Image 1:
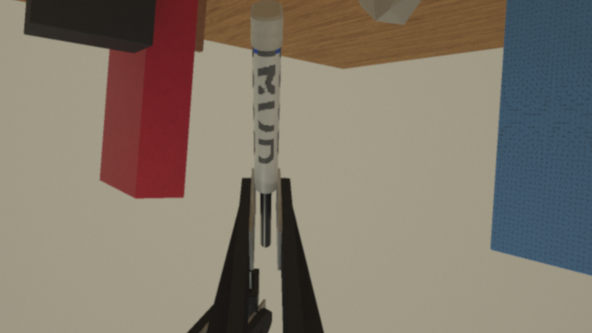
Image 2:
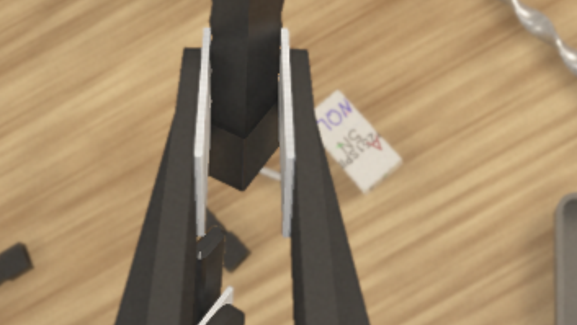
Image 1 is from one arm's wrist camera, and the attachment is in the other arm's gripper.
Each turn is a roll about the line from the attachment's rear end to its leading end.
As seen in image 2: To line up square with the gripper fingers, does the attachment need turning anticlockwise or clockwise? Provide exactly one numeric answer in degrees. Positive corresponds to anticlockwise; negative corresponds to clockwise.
30

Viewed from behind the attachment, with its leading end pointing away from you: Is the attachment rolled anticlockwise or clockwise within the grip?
Clockwise

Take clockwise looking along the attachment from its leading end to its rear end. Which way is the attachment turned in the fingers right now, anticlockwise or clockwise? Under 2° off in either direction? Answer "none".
Anticlockwise
